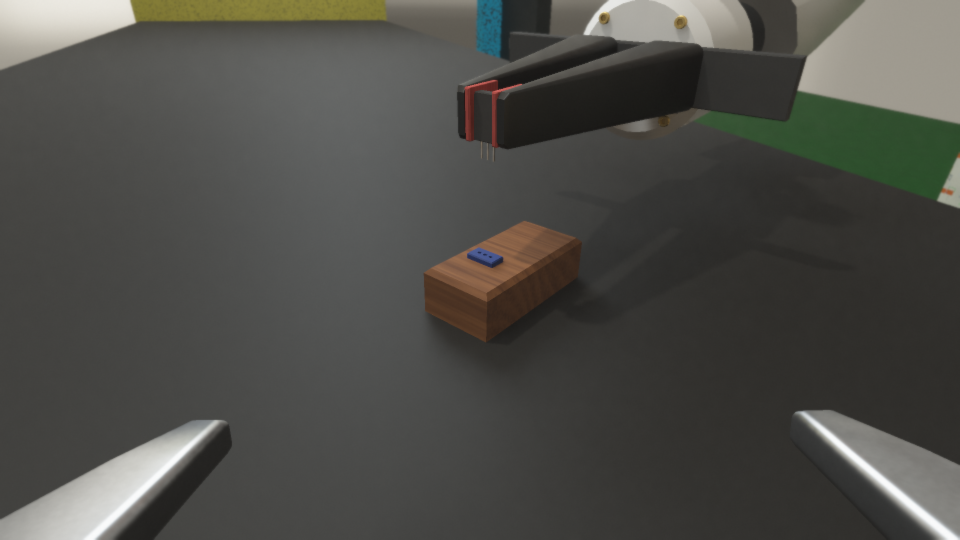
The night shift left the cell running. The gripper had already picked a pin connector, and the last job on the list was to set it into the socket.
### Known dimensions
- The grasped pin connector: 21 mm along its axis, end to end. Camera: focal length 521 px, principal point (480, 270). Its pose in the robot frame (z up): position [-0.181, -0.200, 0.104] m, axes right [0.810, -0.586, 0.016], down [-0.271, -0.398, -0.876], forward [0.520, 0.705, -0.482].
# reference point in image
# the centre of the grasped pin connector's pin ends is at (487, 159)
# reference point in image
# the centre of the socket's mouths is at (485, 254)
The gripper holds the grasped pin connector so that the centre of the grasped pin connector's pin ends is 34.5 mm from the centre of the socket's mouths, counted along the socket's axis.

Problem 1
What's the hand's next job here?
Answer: It's lined up and straight, so slide it straight in.
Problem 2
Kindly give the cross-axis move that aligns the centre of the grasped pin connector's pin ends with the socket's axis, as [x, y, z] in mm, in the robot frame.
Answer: [0.0, 0.0, 0.0]
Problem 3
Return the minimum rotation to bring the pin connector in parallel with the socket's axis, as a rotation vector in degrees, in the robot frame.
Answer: [0, 0, 0]
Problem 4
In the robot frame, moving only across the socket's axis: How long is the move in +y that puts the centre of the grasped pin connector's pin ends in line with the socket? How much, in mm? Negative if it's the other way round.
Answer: 0.0
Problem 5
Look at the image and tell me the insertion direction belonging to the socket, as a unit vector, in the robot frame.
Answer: [0.00, 0.00, -1.00]
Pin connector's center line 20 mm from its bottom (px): (488, 95)
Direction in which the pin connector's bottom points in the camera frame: [-0.02, 0.88, 0.48]
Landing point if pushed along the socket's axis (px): (485, 254)
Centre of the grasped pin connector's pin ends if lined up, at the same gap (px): (487, 159)
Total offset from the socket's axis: 0.0 mm
